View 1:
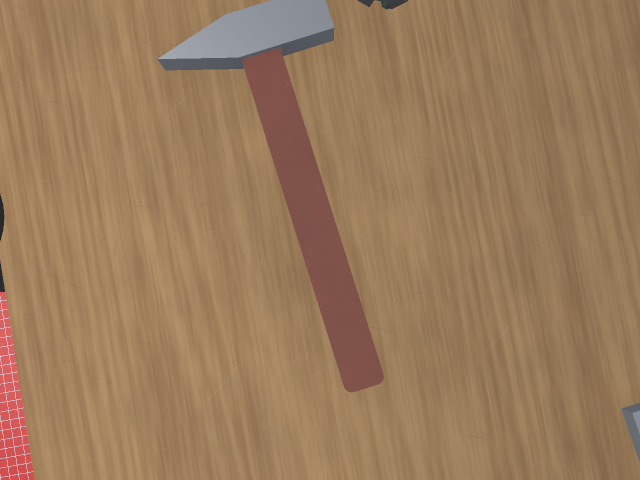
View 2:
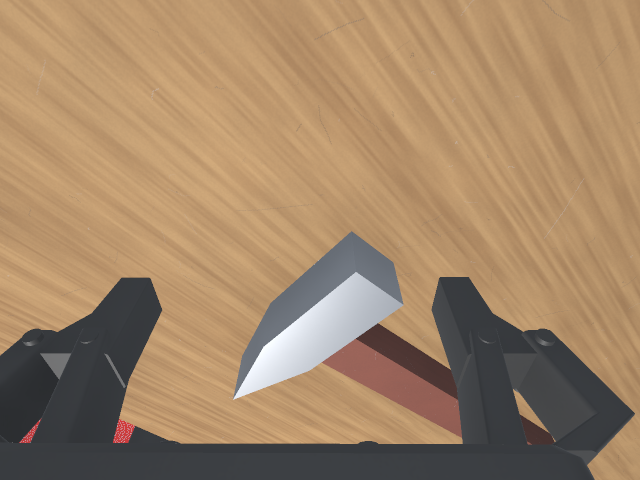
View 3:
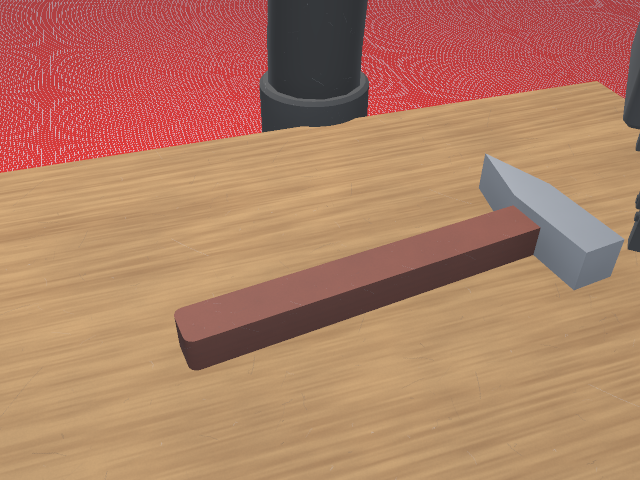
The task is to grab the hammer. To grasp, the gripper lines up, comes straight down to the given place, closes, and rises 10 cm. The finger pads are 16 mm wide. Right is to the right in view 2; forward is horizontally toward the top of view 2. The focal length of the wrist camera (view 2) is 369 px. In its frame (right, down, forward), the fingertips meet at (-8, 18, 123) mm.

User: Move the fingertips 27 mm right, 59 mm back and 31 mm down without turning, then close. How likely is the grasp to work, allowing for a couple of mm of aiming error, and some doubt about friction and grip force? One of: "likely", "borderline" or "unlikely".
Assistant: unlikely

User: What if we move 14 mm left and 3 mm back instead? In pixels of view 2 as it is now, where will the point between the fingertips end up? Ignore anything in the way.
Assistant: (255, 300)

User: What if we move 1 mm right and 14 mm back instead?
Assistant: (299, 322)

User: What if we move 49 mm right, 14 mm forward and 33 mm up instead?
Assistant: (490, 352)
